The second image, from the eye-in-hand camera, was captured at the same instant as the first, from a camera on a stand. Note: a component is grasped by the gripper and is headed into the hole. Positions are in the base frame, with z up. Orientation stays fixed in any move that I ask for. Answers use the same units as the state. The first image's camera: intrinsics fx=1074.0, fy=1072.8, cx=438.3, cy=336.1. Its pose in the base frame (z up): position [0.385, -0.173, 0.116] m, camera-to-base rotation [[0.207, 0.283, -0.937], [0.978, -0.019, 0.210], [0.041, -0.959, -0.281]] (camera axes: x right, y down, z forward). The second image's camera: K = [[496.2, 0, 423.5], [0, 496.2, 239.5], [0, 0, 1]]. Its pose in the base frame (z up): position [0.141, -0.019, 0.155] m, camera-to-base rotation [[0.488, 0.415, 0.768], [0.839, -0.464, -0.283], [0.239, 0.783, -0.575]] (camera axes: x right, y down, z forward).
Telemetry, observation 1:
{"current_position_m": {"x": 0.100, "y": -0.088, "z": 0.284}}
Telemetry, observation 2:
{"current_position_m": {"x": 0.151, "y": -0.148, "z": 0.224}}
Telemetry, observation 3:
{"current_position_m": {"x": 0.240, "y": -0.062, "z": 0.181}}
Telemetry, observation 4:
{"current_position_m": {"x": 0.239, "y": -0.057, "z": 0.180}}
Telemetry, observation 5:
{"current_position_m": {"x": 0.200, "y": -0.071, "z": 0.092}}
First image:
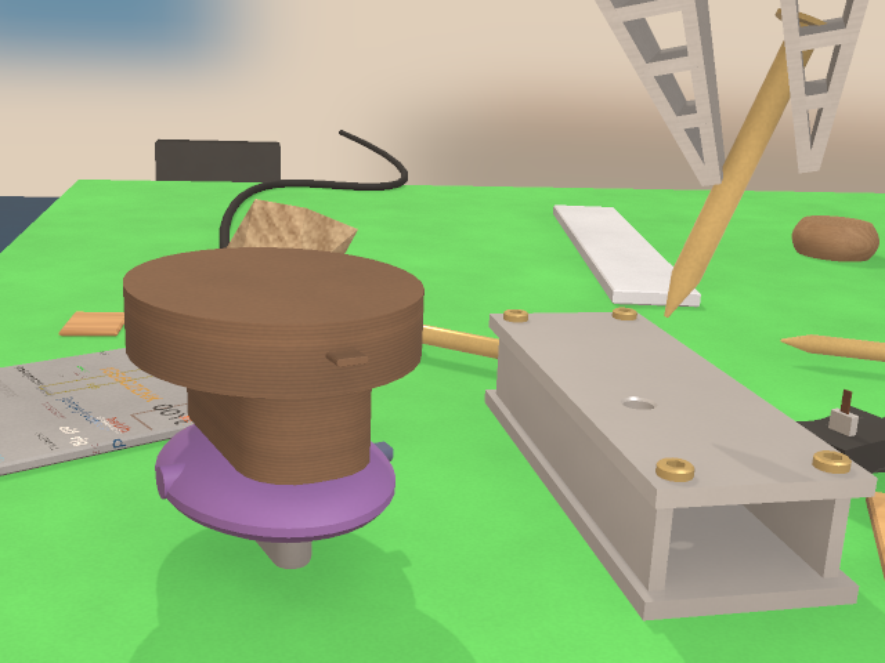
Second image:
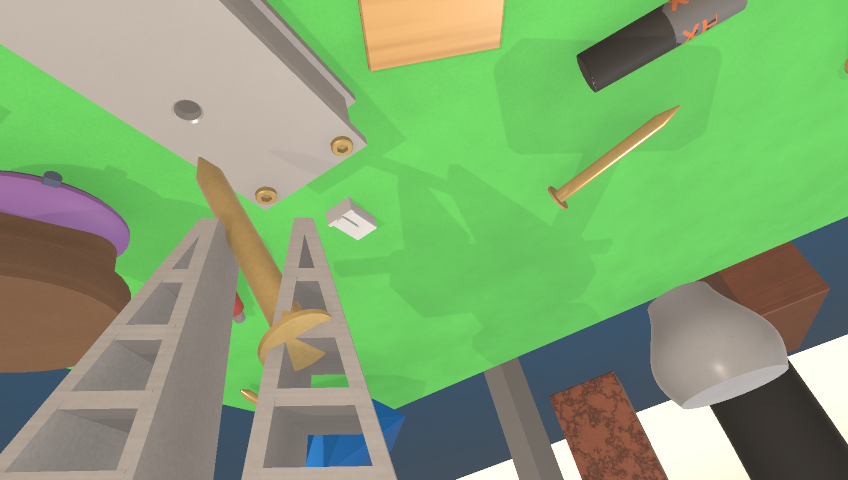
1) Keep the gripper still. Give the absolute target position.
{"x": 0.200, "y": -0.071, "z": 0.092}
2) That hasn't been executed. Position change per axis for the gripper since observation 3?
{"x": -0.040, "y": -0.009, "z": -0.089}
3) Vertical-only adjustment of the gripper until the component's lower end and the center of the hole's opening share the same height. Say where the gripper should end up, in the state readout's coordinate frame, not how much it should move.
{"x": 0.200, "y": -0.071, "z": 0.074}
